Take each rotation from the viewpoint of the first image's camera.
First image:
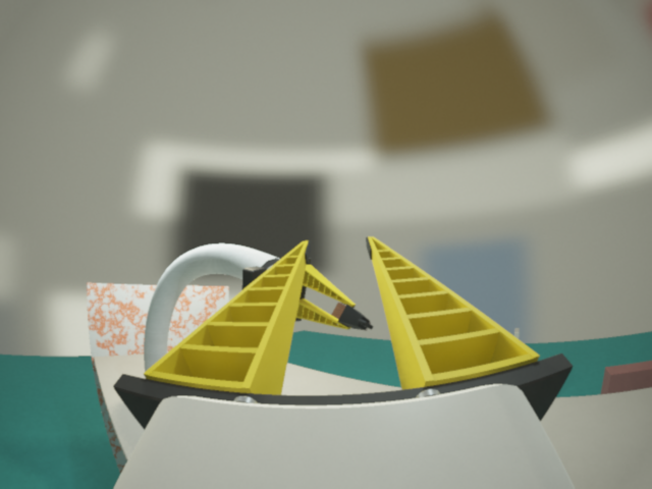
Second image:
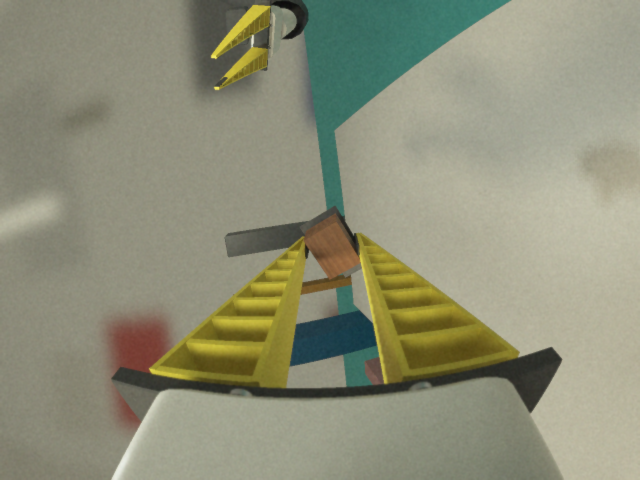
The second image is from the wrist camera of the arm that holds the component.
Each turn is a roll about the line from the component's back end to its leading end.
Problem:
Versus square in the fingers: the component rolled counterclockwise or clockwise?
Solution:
Clockwise

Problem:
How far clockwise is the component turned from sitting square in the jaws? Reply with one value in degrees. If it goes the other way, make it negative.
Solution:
27
